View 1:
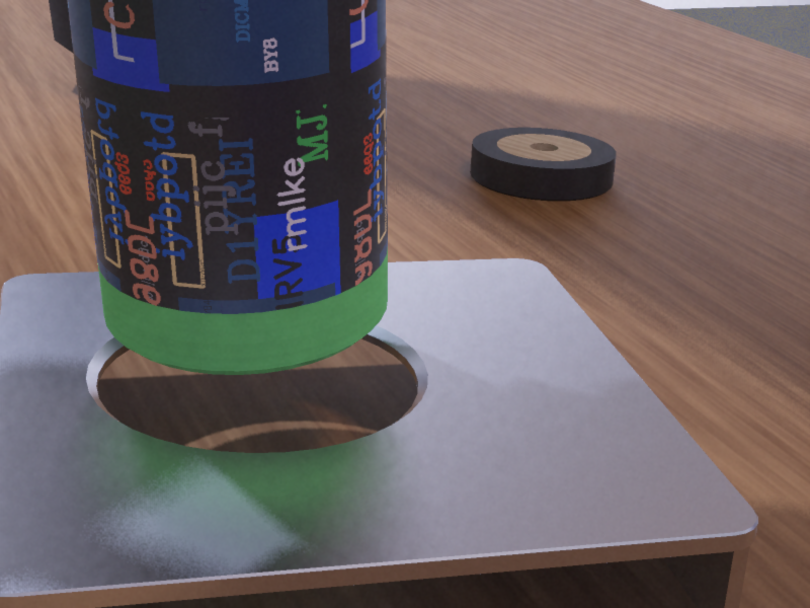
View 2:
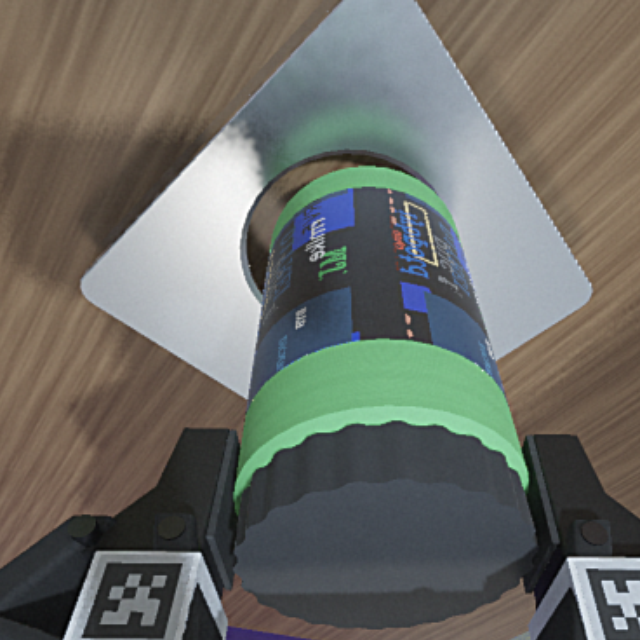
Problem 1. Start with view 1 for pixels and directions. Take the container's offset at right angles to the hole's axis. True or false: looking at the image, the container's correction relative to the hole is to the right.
True
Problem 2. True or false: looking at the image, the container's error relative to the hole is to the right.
False
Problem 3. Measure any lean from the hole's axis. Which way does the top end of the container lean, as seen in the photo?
Left
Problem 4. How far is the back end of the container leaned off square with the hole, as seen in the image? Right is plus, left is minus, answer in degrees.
-3.5°
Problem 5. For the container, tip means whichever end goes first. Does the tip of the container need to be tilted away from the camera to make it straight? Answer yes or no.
no
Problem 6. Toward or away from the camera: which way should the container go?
Toward the camera
